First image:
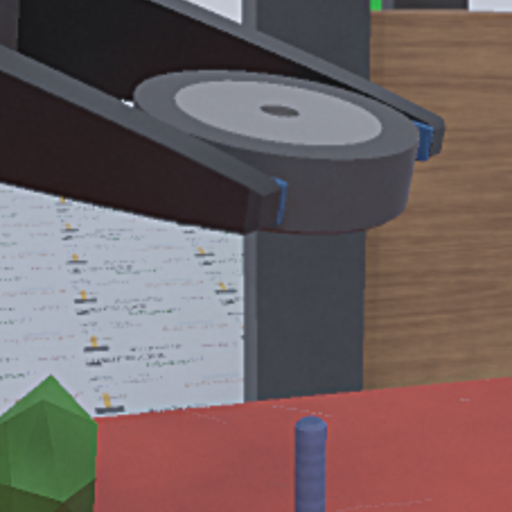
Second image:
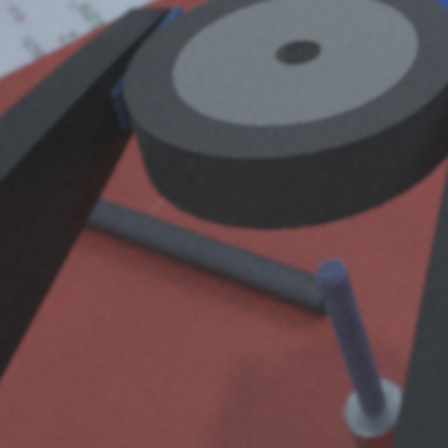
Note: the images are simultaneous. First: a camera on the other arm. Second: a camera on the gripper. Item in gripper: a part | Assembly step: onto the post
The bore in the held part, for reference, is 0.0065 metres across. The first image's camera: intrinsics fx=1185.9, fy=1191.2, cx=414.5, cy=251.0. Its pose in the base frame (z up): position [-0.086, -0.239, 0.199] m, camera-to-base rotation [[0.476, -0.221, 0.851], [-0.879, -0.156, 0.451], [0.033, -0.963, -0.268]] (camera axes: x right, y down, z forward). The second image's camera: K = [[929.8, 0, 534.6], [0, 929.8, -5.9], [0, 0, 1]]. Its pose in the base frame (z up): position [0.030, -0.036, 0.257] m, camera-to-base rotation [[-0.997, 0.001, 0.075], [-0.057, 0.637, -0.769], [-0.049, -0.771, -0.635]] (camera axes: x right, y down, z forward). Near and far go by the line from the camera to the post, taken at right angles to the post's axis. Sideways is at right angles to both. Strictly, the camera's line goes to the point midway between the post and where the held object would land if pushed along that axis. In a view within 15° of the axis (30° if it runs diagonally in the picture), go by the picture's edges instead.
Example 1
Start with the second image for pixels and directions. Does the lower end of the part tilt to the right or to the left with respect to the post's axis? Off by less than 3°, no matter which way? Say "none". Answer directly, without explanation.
left

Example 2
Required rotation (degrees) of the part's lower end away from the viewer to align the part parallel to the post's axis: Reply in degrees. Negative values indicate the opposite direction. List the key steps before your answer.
If it were straight, the part would be seen about 45° from end-on
It's seen about 54° from end-on
Its top leans 54 - 45 = 9° away from the viewer, so its lower end points toward the viewer
Answer: 9

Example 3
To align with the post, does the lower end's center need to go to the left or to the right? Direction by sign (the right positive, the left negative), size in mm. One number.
-3.8

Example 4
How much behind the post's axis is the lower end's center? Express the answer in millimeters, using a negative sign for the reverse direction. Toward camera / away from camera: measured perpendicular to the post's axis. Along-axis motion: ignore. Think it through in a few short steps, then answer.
The second image: lower end at (310, 122), post at (330, 269)
The first image: lower end at (269, 182), post at (310, 420)
Let g be the gap along the axis, d the offset away from the second image's camera, and s the offset to the right in the second image
s ≈ 3.8 mm
In the second image it looks 20.8 mm out along the axis: 0.6 g + 0.8 d - 0.01 s = 20.8
In the first image it looks 38.9 mm out along the axis: 0.92 g - 0.05 d - 0.4 s = 38.9
Solving: g = 43.6 mm, d = -6.6 mm
Answer: -6.6

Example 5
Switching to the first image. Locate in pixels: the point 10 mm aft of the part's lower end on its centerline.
(277, 124)

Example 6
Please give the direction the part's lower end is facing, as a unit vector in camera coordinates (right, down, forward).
[-0.18, 0.92, 0.36]

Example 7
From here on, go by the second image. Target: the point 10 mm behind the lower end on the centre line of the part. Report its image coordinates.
(300, 65)

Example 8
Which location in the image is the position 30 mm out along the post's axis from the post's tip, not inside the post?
(294, 160)

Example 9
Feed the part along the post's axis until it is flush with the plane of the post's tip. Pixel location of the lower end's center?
(360, 291)

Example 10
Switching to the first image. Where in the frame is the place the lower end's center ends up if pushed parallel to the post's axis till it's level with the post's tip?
(269, 427)
